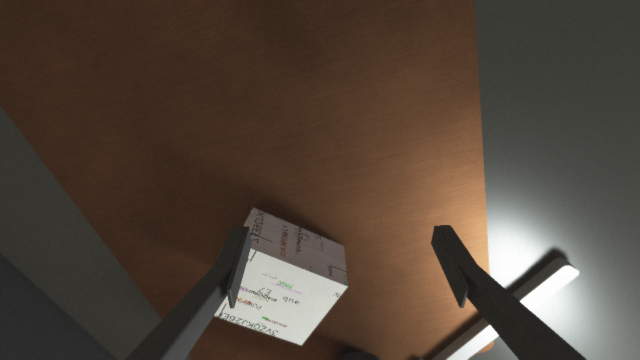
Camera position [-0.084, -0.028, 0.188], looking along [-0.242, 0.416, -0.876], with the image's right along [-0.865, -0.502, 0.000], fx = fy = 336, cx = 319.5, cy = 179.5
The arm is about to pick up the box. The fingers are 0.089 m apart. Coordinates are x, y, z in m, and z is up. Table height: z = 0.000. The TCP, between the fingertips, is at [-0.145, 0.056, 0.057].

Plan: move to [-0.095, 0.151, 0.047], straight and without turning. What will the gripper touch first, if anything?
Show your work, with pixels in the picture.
Path of the gripper's tip: [341, 234] to [185, 301]
Height above the table: 0.057 m to 0.047 m
Nothing is in the way.
Answer: Nothing
